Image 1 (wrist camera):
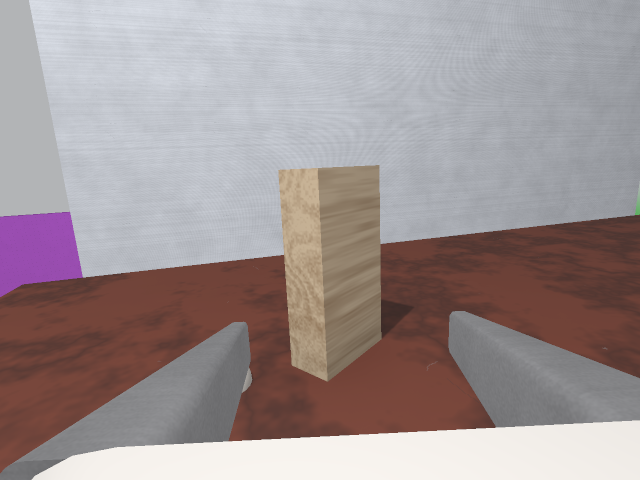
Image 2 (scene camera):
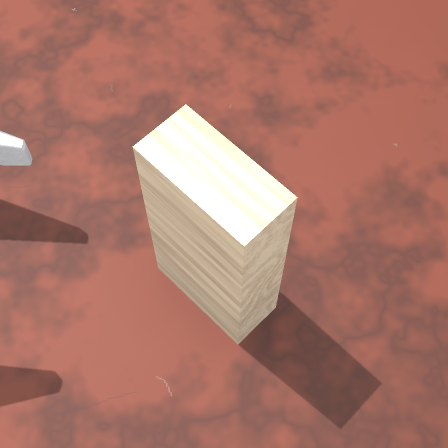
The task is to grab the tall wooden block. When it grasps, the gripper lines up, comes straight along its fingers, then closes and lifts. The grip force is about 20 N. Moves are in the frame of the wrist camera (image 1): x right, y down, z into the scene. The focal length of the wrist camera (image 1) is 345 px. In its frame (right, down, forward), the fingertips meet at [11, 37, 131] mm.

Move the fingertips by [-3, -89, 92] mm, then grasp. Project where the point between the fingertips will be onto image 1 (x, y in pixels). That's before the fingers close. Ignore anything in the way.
[332, 158]

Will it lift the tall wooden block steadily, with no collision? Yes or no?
Yes

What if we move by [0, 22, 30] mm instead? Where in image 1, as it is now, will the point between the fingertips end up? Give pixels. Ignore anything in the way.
[343, 365]

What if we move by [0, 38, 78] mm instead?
[338, 362]

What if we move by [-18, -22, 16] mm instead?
[304, 275]

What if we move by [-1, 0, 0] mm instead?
[346, 336]

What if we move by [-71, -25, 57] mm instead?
[210, 262]

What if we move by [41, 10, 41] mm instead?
[425, 334]

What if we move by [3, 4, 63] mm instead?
[344, 312]

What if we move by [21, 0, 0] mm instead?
[405, 336]
